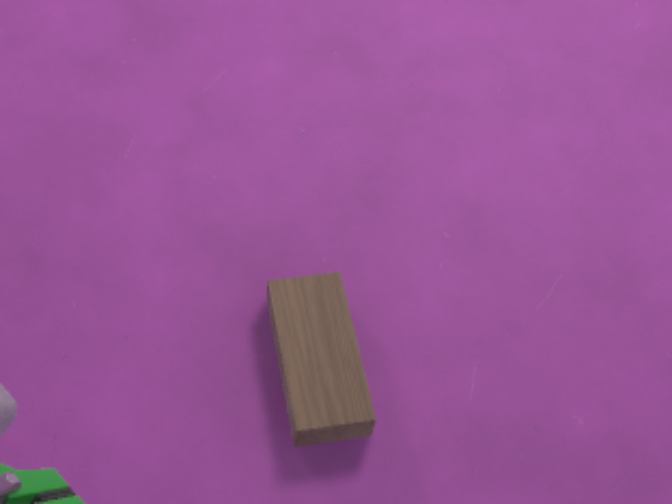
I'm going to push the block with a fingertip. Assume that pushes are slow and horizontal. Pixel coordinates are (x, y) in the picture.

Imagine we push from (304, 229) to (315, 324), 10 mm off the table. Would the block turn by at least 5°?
No.
